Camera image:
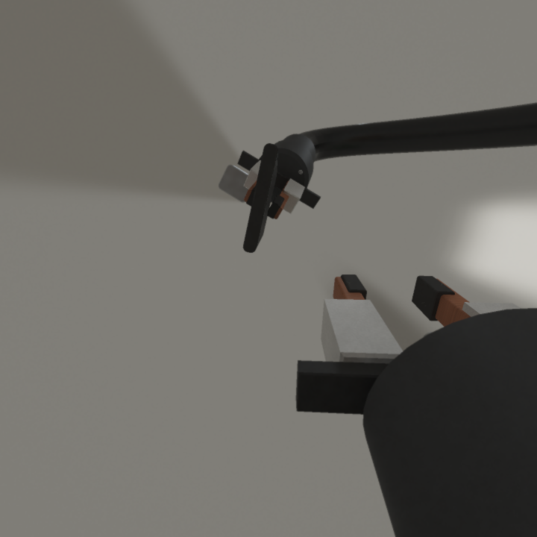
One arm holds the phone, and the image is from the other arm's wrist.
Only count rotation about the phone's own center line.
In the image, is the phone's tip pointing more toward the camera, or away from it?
Toward
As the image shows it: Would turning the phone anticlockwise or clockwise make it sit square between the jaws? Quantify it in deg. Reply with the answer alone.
Clockwise, 17°
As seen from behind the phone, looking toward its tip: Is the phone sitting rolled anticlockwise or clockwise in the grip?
Clockwise
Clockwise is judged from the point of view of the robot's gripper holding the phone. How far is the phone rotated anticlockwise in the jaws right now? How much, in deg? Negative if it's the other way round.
-17
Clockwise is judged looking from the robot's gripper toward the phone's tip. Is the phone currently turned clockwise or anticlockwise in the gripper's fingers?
Clockwise
